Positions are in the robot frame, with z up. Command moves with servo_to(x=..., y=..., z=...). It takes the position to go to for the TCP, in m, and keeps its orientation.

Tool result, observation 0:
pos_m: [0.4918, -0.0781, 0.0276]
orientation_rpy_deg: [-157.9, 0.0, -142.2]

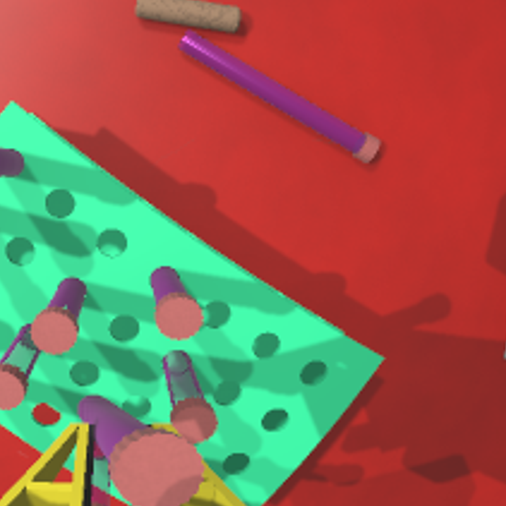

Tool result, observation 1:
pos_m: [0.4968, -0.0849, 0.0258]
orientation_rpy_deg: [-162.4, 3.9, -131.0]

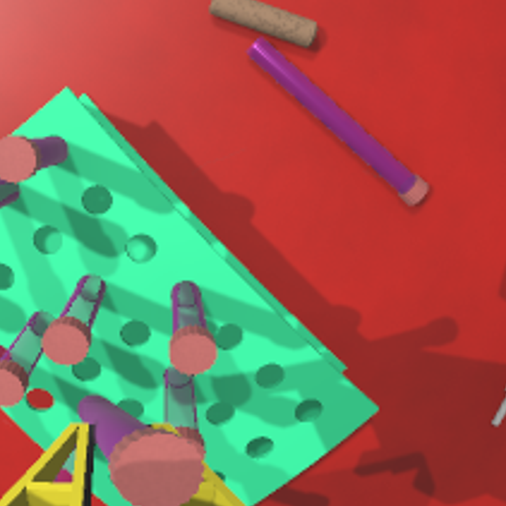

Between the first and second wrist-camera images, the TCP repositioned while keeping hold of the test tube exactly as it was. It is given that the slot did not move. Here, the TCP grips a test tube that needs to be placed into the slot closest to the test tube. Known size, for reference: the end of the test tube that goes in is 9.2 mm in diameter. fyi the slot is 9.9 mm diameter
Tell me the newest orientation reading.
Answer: [-162.4, 3.9, -131.0]
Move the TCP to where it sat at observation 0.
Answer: servo_to(x=0.4918, y=-0.0781, z=0.0276)
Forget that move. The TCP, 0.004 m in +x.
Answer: servo_to(x=0.5008, y=-0.0849, z=0.0258)
